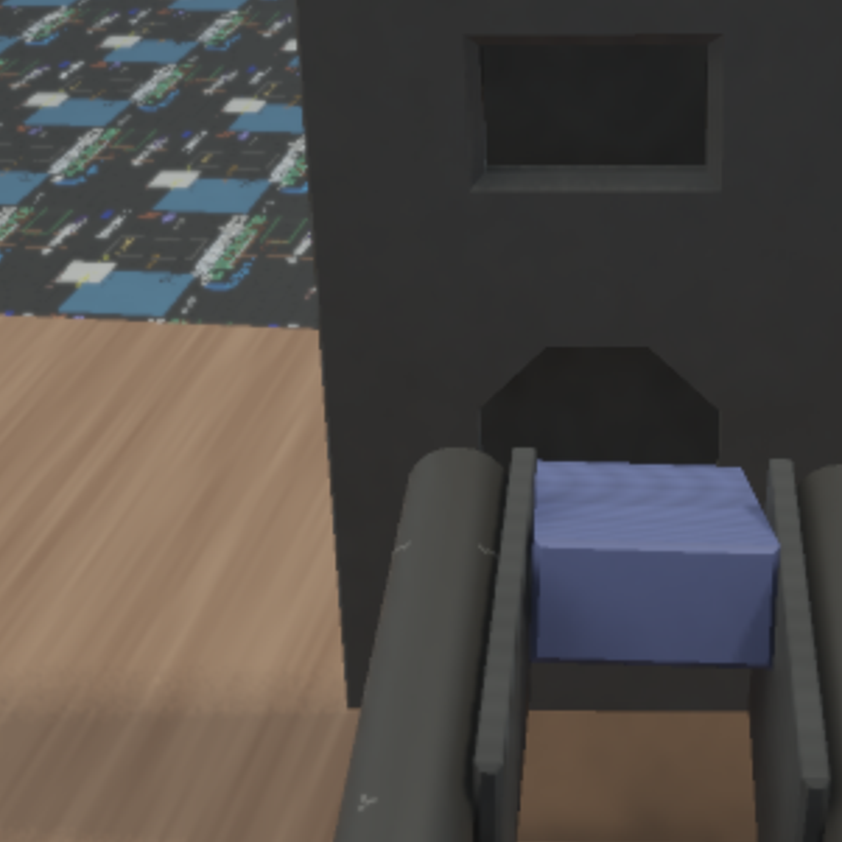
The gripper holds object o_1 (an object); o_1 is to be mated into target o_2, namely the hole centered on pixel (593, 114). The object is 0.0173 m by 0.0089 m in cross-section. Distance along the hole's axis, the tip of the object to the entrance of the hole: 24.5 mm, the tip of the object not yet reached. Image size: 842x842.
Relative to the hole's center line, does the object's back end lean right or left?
right
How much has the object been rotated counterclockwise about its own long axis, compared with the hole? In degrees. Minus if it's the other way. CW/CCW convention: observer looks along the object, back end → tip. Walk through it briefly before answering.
Across its tip, its midline runs from [541, 511] to [731, 517]
Matched to the hole, that would run from [541, 515] to [731, 512]
So it's rolled about 3° clockwise
Answer: -3
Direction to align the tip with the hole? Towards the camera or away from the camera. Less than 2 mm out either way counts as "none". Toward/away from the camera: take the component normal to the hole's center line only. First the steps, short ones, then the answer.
Tip at [636, 514], hole at [593, 114]
Gap along the axis ≈ 24.5 mm
Pushed straight in, it lands at [638, 382]
Its miss has a component of 265.6 px away from the camera
Scale that way ≈ 9.72 px/mm
Offset = 265.6 / 9.72 = 27.3 mm
Answer: towards
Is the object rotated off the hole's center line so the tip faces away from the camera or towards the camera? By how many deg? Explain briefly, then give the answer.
If it were straight, the object would be seen about 31° from end-on
It's seen about 13° from end-on
Its back end leans 31 - 13 = 18° towards the camera, so its tip points away from the camera
Answer: away, 18 degrees
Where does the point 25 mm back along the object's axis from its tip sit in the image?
[652, 593]
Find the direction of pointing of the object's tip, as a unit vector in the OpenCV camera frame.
[-0.02, -0.06, 1.00]
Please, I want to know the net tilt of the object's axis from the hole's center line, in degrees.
18 degrees
